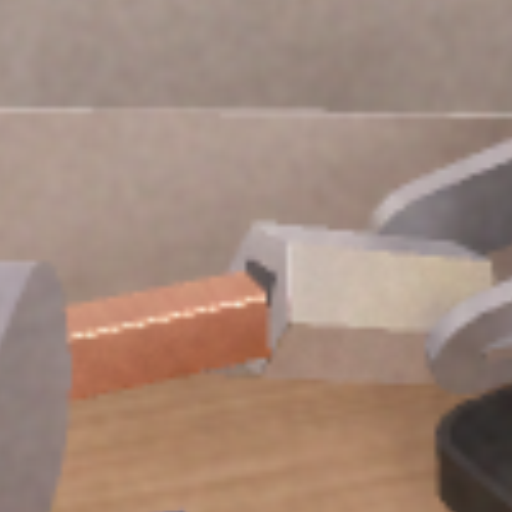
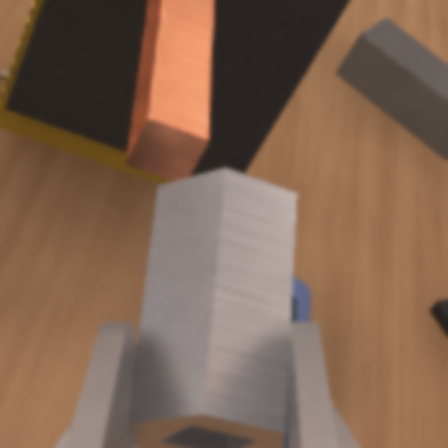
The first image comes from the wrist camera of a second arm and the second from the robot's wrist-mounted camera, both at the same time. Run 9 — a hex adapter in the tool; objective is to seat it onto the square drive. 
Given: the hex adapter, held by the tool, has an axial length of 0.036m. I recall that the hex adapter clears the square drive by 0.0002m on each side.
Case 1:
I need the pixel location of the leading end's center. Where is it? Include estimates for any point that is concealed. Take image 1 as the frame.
(255, 298)

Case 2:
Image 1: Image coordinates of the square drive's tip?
(256, 313)

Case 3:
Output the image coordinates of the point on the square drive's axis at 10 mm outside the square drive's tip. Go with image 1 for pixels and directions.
(324, 298)

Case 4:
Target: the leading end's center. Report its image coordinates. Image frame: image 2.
(228, 208)

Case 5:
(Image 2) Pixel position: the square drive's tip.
(166, 152)

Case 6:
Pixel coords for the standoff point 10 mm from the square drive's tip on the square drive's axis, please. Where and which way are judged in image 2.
(162, 198)

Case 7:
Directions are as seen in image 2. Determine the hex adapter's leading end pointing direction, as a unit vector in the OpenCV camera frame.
[0.07, -0.89, 0.45]

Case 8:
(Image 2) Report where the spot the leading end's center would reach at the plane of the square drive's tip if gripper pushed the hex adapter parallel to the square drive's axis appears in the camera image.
(229, 192)

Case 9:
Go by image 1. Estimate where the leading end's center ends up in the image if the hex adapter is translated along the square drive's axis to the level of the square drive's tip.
(231, 303)

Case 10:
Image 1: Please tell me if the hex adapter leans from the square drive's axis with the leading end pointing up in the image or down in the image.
Up

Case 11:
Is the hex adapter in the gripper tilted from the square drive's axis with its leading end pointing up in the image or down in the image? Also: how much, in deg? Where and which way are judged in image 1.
Up, 14 degrees

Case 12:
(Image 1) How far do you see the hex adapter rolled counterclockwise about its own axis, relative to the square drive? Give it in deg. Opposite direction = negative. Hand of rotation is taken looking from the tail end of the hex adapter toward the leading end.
-5

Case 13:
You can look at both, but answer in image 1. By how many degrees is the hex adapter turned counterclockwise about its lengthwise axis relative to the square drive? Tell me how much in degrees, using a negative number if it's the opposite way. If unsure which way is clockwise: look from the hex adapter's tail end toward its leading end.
-5

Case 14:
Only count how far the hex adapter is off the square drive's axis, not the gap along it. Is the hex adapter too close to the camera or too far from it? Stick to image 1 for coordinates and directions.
Too far

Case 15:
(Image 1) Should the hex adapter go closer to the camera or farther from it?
Closer

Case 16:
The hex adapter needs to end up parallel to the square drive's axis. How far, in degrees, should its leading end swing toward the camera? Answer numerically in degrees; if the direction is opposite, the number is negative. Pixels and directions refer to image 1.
-12

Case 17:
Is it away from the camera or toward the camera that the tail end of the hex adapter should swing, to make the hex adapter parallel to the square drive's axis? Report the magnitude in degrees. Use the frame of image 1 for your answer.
Toward, 12 degrees

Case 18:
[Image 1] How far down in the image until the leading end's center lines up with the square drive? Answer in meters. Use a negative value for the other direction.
0.0021

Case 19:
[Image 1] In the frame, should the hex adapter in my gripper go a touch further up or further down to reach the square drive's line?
down
